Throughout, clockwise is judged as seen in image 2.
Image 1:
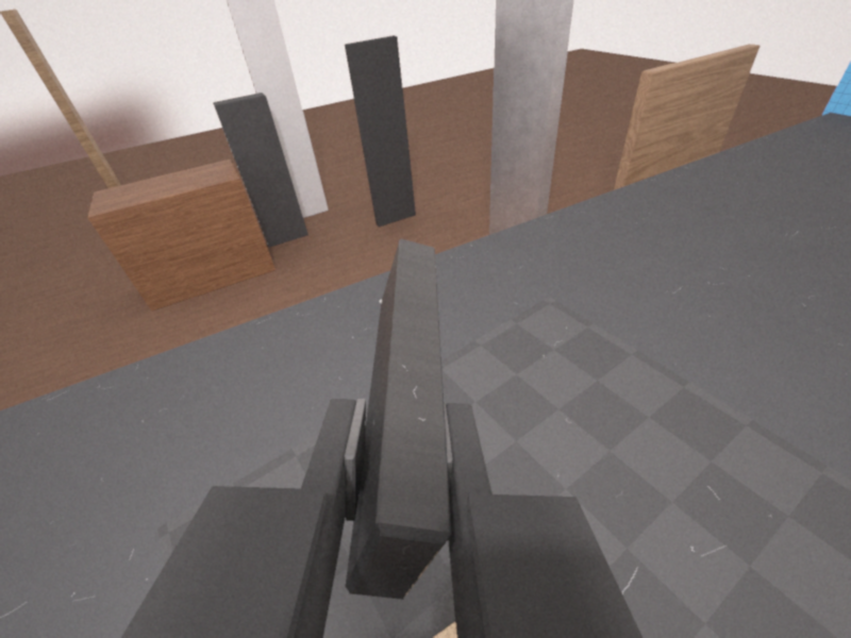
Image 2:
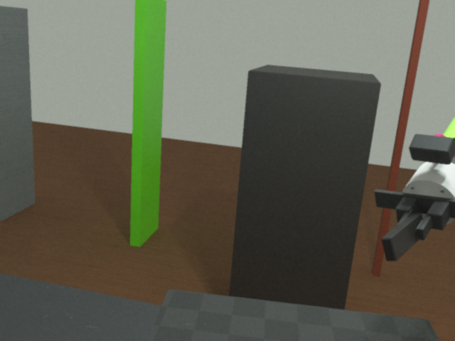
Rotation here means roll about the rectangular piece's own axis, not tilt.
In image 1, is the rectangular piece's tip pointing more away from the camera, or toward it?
Away
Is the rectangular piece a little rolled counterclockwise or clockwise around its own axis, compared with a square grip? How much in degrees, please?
13 degrees counterclockwise
